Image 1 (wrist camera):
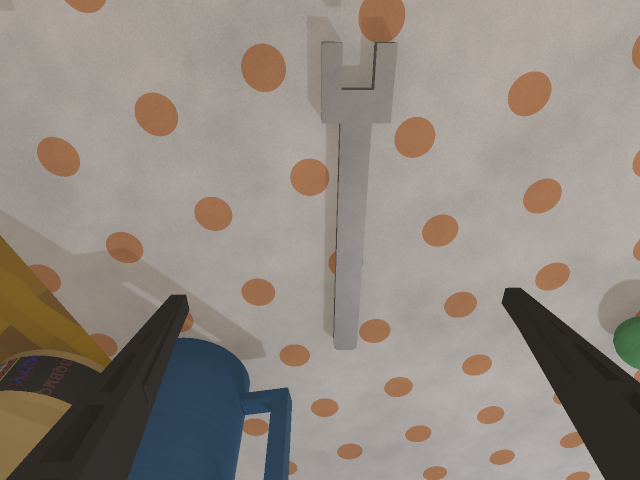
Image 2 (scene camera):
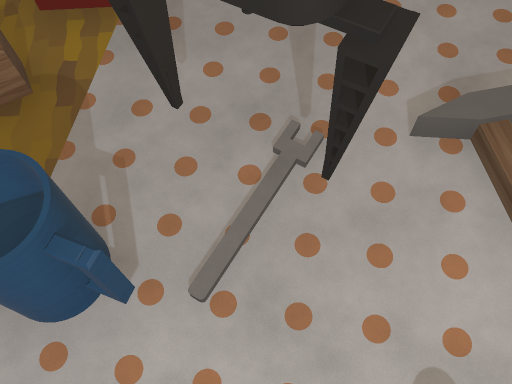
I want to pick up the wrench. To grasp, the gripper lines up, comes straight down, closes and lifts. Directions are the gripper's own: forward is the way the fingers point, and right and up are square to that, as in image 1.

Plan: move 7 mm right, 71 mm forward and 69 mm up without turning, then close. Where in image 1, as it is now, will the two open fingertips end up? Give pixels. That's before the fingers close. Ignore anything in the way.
[224, 51] and [481, 47]

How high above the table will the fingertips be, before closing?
4 mm

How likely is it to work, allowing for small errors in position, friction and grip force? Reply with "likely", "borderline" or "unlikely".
likely

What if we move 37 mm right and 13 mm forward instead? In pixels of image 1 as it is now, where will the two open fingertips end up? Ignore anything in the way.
[303, 276] and [590, 270]

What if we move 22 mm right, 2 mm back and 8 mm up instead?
[254, 285] and [581, 278]

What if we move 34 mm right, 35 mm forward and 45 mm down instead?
[300, 333] and [523, 328]
